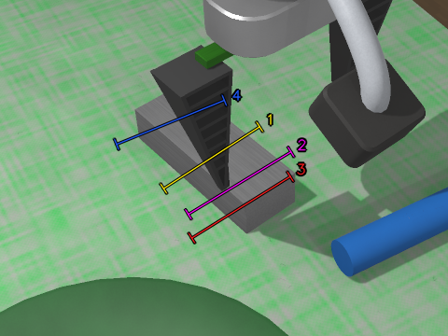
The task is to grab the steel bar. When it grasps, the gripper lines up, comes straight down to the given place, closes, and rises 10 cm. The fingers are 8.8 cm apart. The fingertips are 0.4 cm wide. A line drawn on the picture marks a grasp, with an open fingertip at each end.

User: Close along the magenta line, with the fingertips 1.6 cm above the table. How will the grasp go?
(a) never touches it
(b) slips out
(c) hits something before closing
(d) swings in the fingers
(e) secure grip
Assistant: d
